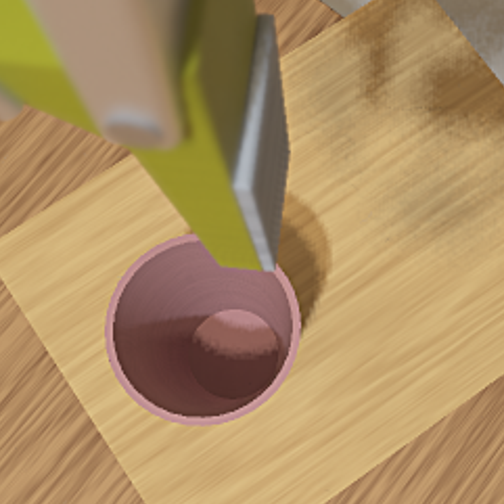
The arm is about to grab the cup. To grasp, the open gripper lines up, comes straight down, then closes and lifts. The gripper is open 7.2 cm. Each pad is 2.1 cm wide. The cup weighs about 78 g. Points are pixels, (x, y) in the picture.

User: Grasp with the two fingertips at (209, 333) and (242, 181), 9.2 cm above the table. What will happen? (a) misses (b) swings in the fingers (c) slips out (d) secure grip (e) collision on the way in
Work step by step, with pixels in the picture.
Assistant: Way in: clear.
The fingers overlap it by 0.7 cm from their tips.
Width at the pads: 0.6 cm
Once gripped, the pads press on it about 10° from head-on.
Weight: about 78 g
Center of mass: (221, 343), 4.0 cm horizontally from the middle of where it's gripped
The pads can hold that.
Answer: d
